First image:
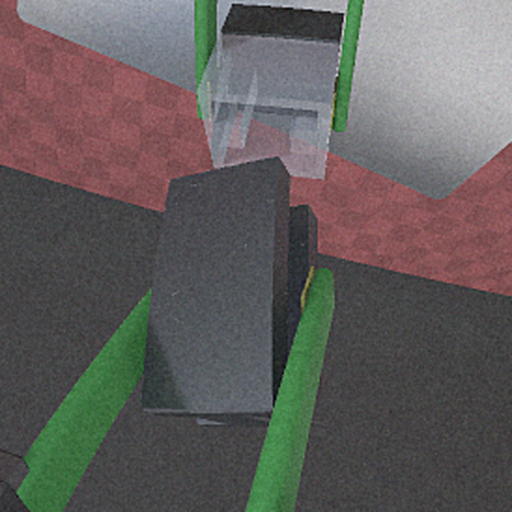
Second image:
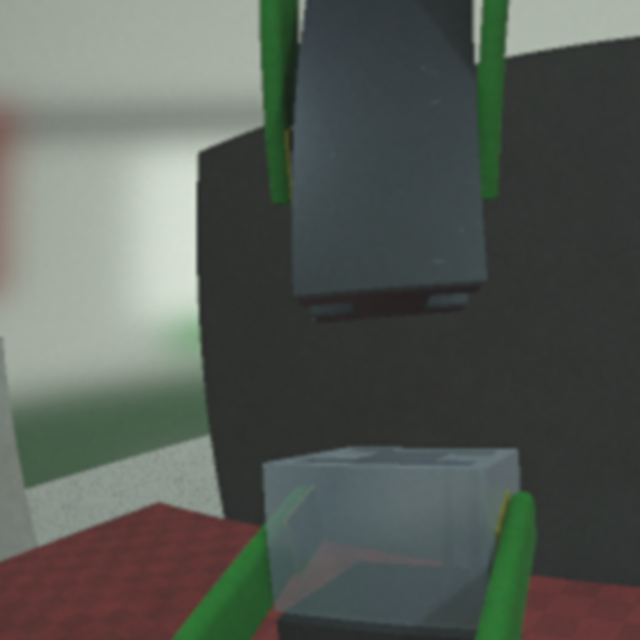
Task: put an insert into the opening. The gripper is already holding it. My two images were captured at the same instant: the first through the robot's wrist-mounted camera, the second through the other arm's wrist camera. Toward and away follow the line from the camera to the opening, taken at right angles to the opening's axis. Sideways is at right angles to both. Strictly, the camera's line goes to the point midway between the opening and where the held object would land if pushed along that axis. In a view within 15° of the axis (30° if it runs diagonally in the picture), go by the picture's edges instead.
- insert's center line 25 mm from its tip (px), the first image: [241, 274]
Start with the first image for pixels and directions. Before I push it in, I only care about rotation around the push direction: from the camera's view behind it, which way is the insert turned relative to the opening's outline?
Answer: Counterclockwise
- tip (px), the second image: [390, 306]
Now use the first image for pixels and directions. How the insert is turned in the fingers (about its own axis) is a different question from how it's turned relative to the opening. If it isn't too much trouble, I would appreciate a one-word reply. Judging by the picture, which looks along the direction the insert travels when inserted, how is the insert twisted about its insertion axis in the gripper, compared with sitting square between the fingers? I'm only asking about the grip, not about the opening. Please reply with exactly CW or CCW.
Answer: CCW
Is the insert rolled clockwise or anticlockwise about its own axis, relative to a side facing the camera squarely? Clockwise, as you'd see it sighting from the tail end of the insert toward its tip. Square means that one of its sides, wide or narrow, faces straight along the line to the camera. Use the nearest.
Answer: anticlockwise
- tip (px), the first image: [247, 198]
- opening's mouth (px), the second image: [404, 456]
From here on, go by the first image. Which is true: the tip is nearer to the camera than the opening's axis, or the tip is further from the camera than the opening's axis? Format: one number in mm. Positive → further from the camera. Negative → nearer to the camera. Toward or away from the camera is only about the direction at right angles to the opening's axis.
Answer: -10.3
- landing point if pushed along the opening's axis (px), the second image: [389, 460]
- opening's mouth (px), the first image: [265, 139]
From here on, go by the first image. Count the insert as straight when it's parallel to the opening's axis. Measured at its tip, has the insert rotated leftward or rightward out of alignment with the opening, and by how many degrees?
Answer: Leftward, 5°
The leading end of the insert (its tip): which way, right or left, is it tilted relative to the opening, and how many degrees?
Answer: Left, 5°
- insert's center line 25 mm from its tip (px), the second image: [385, 188]
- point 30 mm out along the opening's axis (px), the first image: [251, 212]
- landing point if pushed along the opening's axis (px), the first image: [263, 120]
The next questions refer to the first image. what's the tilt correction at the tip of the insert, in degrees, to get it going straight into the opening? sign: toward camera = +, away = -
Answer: +3°
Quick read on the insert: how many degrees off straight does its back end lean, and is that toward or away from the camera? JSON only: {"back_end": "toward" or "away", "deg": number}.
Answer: {"back_end": "toward", "deg": 3}
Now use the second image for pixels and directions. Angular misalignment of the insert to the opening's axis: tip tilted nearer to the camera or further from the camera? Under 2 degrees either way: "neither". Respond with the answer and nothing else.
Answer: neither
